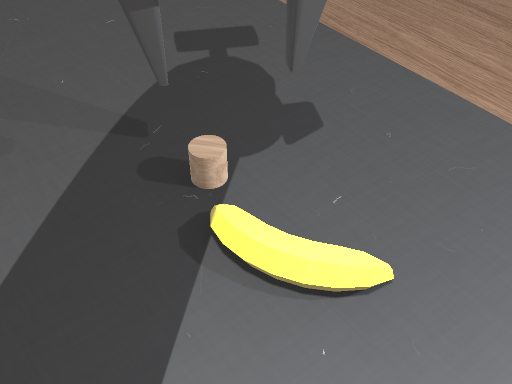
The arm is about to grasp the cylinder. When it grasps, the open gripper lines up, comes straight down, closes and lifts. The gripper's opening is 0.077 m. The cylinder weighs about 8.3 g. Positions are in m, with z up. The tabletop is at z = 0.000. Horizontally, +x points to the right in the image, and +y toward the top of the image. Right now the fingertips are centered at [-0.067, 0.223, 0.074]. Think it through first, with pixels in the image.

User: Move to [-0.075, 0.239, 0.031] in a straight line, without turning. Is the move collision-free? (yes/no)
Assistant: Path of the gripper's tip: [228, 73] to [220, 115]
Height above the table: 0.074 m to 0.031 m
Nothing is in the way.
Answer: yes
